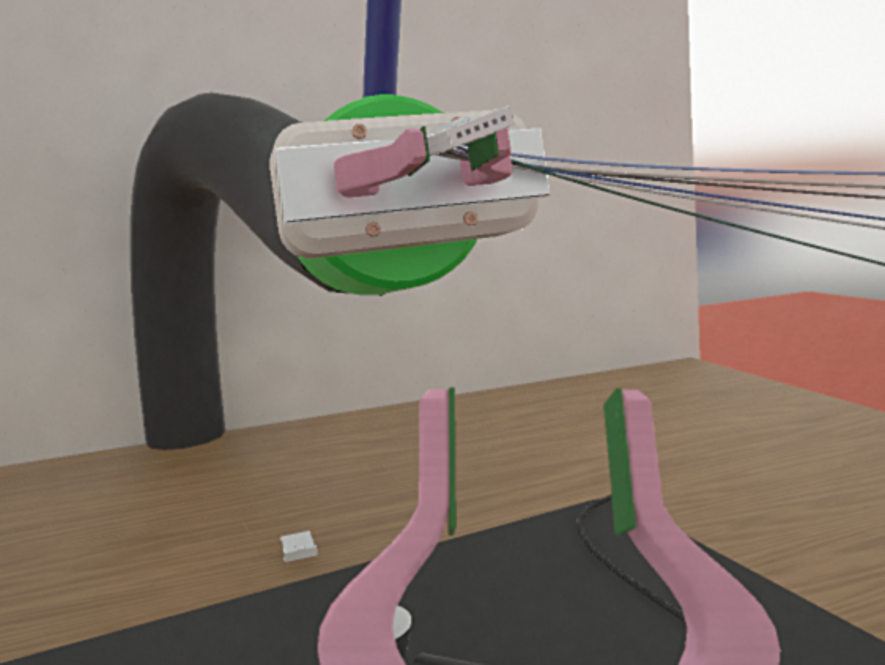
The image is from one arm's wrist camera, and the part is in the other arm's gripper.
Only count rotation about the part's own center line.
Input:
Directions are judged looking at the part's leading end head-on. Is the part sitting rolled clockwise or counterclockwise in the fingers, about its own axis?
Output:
Counterclockwise
